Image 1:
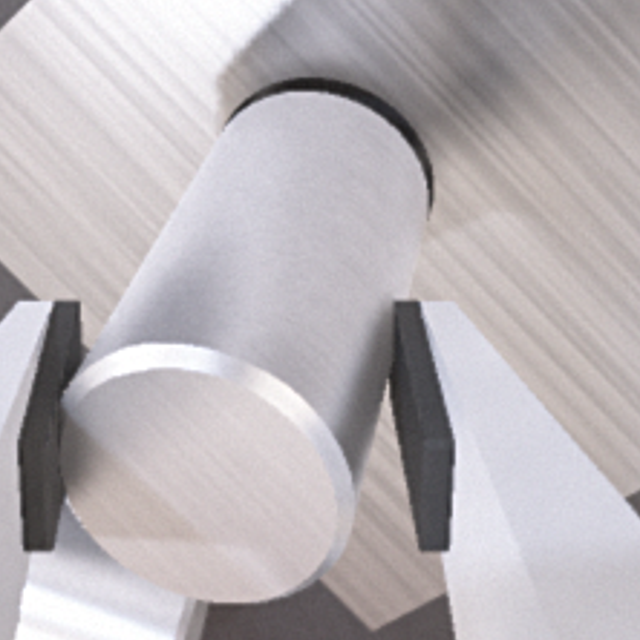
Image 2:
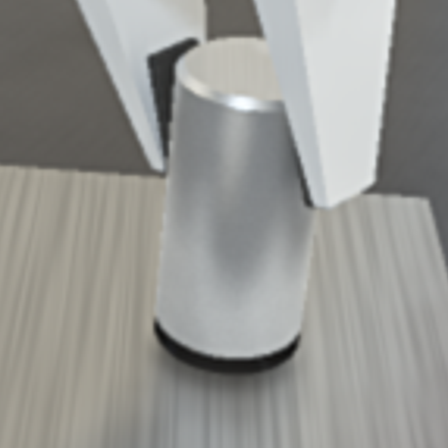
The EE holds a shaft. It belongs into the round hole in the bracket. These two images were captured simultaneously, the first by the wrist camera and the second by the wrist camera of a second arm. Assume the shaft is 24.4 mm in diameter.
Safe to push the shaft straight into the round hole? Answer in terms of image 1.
Yes. It's lined up and straight, so slide it straight in.
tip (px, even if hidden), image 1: [318, 188]
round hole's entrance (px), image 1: [322, 178]
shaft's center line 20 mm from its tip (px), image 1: [275, 291]
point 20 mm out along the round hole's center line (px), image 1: [281, 280]
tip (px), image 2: [227, 319]
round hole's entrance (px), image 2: [226, 330]
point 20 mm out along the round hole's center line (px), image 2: [238, 228]
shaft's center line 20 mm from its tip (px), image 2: [239, 216]
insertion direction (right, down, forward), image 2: [-0.08, 0.87, 0.49]
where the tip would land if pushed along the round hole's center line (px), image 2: [226, 330]
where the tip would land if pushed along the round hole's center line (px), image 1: [322, 177]
